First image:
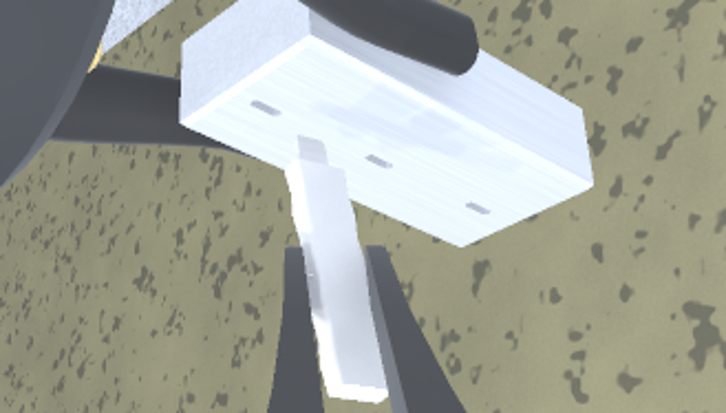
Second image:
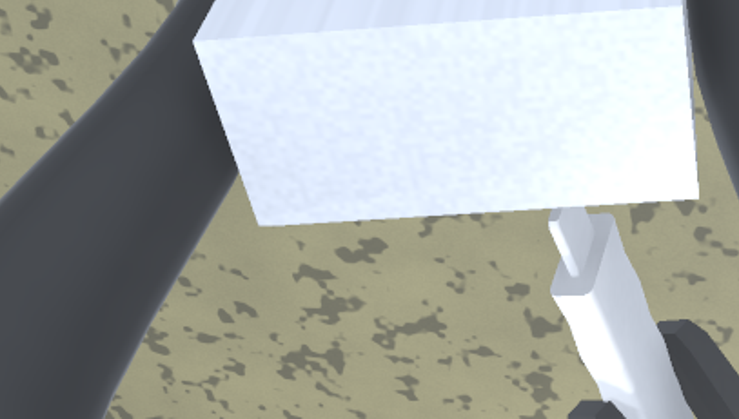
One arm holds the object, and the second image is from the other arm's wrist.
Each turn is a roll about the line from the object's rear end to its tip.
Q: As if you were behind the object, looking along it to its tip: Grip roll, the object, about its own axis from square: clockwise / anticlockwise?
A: Clockwise
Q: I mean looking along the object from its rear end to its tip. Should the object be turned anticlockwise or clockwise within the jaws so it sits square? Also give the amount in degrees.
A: 28 deg anticlockwise
